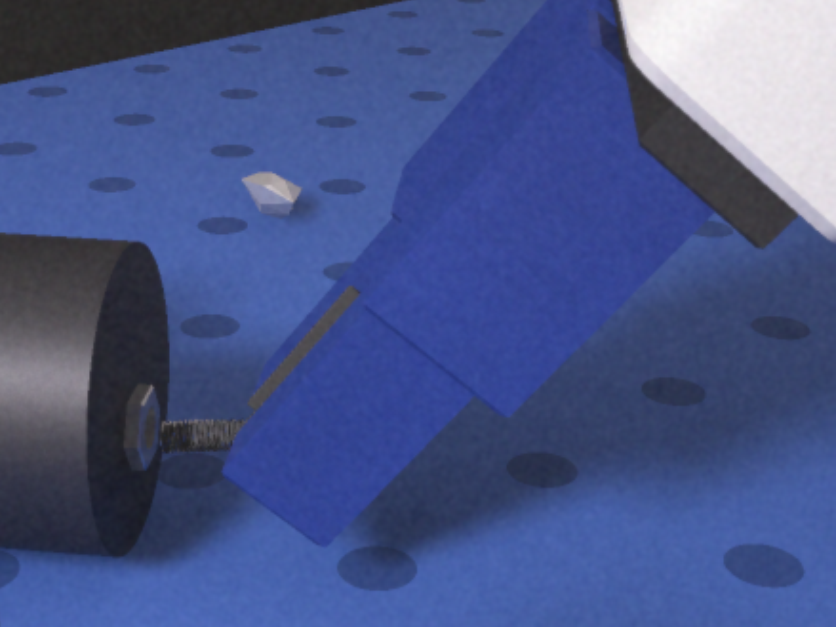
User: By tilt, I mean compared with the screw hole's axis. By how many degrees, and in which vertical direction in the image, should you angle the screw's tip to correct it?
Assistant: 6° up
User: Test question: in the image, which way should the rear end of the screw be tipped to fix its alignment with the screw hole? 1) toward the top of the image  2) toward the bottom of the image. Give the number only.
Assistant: 2
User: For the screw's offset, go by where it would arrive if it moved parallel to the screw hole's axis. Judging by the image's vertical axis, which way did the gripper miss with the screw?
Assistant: Down
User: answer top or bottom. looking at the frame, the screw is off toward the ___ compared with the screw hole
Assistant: bottom
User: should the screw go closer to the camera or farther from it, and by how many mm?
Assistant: closer to the camera, 2.5 mm
